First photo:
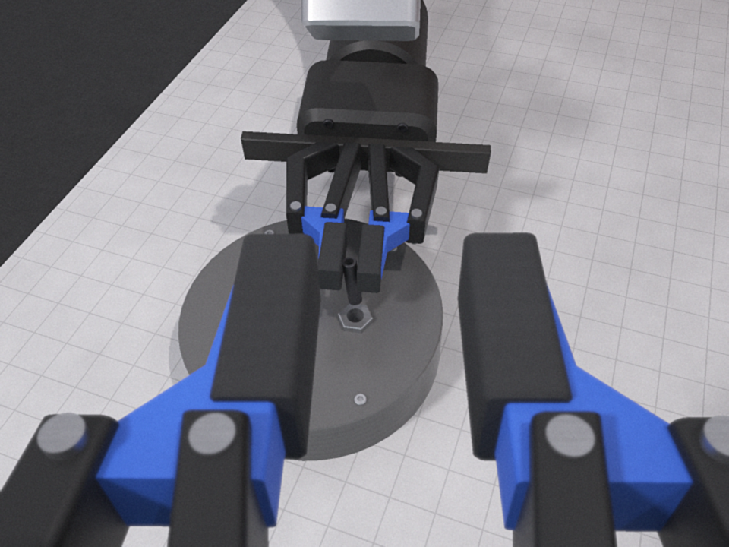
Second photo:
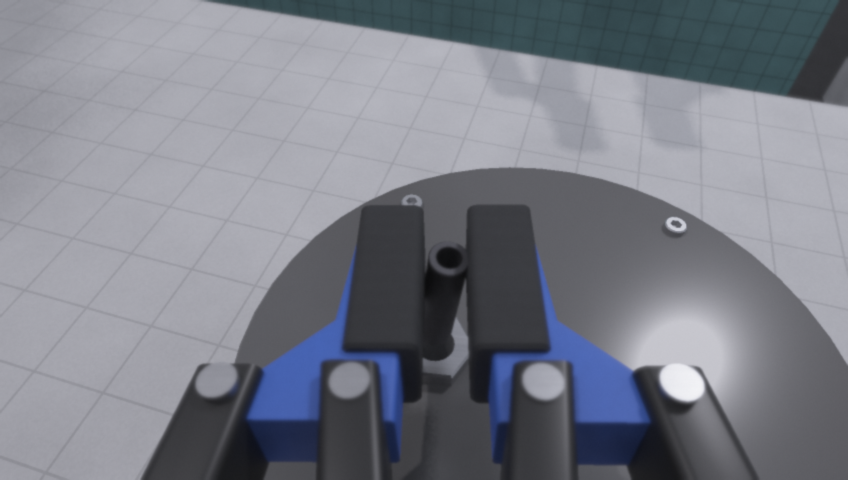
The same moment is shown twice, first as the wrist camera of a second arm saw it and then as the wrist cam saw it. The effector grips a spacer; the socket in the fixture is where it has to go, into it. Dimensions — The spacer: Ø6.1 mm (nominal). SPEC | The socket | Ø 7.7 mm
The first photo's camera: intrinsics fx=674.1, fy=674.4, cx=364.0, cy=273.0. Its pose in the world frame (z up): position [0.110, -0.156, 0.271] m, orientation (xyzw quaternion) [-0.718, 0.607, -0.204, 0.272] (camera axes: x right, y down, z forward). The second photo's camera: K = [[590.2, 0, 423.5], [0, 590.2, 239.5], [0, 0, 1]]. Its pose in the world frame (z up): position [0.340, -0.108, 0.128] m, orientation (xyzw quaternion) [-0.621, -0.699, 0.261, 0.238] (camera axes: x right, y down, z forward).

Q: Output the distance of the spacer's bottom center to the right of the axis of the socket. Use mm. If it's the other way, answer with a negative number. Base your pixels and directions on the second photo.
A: -0.1

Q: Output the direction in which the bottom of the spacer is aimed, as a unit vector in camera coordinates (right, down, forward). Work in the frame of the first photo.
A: [0.10, 0.71, 0.69]

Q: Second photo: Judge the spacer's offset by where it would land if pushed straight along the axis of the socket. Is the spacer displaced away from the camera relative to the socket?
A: No

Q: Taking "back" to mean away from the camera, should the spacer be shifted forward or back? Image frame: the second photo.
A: back

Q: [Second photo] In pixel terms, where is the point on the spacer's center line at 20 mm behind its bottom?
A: x=447, y=268

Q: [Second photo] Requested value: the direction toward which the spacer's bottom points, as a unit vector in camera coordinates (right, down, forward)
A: [-0.08, 0.58, 0.81]

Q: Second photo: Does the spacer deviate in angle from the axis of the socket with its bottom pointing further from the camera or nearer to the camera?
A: Further

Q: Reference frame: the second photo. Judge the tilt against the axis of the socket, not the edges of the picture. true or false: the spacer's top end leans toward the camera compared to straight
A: true

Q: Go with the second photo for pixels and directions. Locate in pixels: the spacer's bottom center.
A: x=434, y=329

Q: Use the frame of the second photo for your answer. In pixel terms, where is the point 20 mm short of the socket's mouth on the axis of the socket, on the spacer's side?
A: x=437, y=279

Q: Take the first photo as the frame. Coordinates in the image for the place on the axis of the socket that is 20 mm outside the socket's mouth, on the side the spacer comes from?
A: x=353, y=287

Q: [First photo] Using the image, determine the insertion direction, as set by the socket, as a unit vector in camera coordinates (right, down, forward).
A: [0.04, 0.64, 0.77]

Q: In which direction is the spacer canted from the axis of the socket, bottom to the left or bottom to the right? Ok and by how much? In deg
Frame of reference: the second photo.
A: Left, 4.3°

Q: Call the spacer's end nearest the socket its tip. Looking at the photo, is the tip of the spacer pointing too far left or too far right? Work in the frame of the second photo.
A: It's pointing too far left.

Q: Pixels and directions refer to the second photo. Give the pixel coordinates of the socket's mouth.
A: x=434, y=343

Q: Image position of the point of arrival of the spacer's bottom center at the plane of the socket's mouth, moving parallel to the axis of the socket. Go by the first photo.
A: x=356, y=311

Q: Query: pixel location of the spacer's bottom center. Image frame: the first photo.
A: x=355, y=300

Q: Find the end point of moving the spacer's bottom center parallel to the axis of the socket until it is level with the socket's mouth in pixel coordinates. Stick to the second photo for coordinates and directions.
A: x=433, y=353

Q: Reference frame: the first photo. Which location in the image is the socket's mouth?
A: x=355, y=315

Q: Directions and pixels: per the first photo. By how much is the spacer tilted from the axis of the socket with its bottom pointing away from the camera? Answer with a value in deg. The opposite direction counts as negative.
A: -6.3

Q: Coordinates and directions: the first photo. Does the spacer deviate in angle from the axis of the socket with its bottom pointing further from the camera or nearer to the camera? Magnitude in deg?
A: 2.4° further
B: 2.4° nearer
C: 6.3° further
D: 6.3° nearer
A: D

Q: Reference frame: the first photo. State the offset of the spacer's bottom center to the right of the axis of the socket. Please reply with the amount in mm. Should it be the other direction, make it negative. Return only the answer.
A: 0.5

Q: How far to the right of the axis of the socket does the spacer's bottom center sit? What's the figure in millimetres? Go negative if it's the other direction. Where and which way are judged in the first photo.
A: 0.5

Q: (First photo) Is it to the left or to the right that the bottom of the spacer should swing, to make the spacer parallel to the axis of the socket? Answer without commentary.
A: Left

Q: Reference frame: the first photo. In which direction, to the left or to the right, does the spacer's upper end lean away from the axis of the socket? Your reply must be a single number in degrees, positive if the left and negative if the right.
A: 3.2
